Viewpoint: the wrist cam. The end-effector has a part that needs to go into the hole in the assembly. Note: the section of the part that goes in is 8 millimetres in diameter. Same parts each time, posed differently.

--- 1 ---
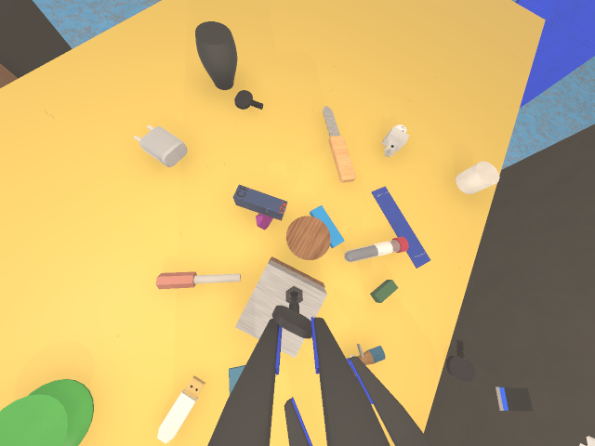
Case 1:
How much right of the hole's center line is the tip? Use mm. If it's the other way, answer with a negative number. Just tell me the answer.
0
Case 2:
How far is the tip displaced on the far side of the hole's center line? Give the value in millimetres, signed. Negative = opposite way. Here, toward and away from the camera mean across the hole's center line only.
0
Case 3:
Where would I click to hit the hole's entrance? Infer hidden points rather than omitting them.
(294, 296)
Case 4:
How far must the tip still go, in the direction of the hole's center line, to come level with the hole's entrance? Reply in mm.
Can't tell exactly at this size: about 4 to 24 mm. A closer look would settle it.

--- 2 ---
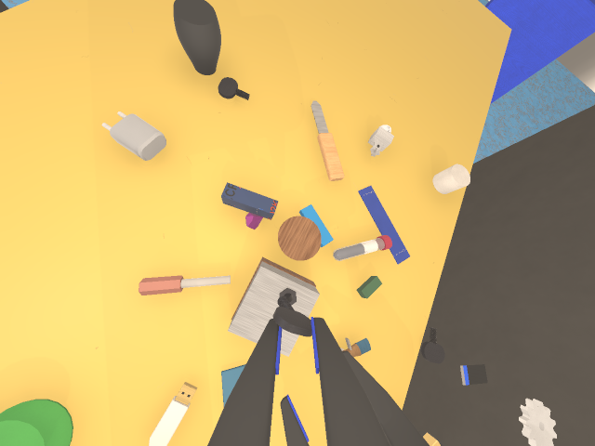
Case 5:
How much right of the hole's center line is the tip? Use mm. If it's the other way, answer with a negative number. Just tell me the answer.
-5
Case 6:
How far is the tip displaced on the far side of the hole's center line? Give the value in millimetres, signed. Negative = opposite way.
-9
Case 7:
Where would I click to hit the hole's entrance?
(288, 297)
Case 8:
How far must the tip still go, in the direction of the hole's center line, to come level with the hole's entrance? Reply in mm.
24 mm

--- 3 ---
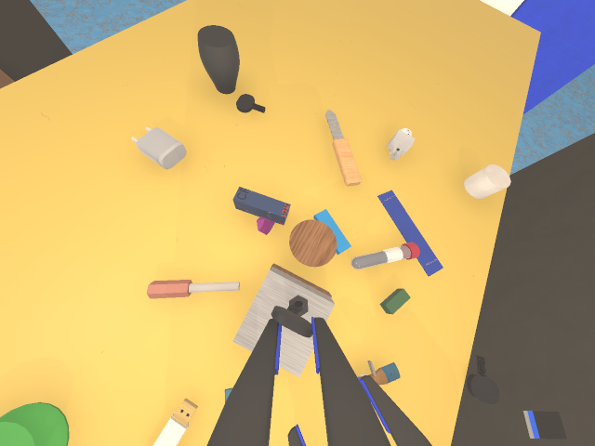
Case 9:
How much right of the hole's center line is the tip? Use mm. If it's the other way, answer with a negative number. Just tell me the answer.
-5
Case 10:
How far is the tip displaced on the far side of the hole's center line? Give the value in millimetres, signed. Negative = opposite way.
1
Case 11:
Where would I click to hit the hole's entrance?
(298, 306)
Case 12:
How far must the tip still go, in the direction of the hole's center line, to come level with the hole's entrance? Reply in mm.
5 mm

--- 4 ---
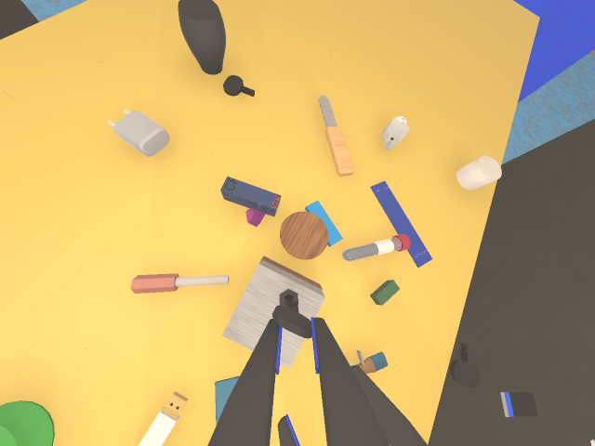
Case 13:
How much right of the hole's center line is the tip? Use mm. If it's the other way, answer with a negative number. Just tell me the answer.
3
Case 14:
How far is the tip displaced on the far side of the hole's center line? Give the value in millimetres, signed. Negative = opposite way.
3
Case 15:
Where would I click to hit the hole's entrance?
(288, 300)
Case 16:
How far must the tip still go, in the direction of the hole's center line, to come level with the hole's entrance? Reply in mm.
3 mm
